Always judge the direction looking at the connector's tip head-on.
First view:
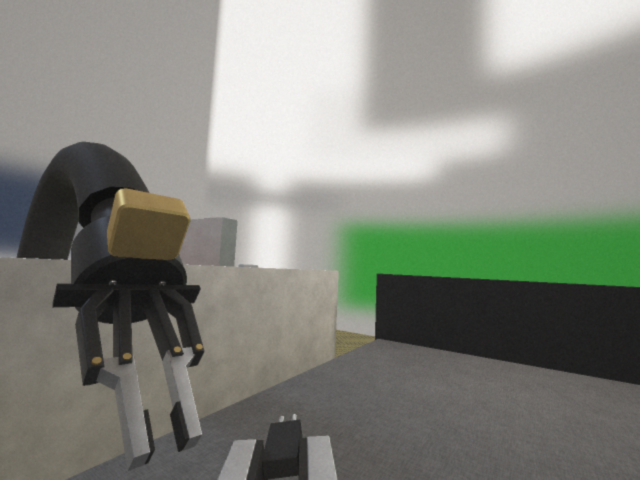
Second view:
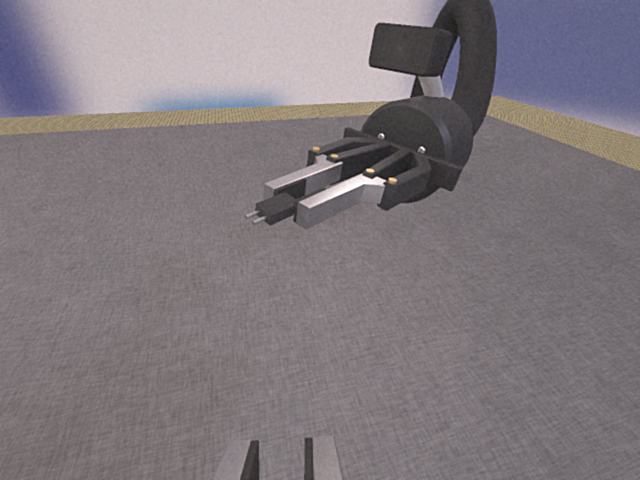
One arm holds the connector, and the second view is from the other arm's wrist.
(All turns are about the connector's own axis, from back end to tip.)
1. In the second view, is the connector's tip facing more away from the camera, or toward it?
Toward
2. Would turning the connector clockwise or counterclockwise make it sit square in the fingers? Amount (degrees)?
Counterclockwise, 6 degrees
